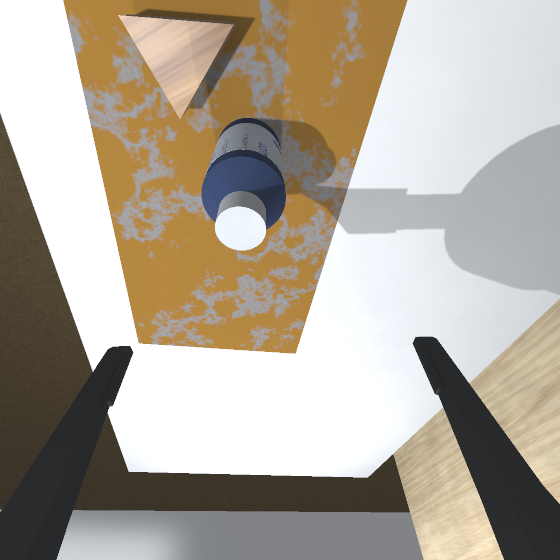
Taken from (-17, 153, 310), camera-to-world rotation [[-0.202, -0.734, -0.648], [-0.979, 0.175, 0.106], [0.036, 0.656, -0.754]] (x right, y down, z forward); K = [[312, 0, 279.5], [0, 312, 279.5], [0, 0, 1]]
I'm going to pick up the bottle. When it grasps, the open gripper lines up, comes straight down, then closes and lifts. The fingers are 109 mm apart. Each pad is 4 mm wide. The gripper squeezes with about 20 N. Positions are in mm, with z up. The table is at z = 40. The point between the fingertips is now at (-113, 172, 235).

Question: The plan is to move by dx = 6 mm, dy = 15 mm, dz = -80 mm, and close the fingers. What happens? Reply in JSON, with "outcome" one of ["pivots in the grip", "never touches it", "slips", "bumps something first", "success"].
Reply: {"outcome": "success"}

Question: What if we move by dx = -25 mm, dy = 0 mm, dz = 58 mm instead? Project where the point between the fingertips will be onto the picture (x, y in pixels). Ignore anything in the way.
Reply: (296, 551)

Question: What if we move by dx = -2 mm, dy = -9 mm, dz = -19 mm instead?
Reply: (294, 307)

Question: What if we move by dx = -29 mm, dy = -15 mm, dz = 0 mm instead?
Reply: (322, 377)

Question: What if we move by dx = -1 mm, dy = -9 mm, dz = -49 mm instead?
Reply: (289, 264)

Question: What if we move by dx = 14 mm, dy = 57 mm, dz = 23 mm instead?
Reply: (94, 402)

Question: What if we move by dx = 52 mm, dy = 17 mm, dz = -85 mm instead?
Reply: (214, 145)
